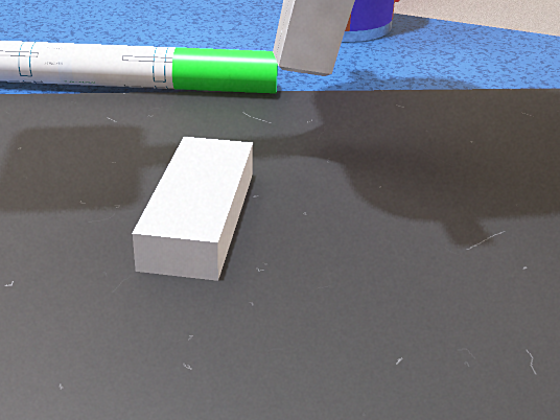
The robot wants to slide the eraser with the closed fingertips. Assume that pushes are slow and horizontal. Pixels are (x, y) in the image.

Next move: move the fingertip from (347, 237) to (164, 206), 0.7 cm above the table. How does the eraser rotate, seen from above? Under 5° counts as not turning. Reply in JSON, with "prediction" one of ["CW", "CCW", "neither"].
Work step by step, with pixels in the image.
In the image, it goes mostly left.
The center of mass is at (199, 201). Projected to the push's height, it's at (199, 196).
The push's line passes below the center of mass.
Pushing left, below the center of mass, turns it clockwise.
Answer: {"prediction": "CW"}
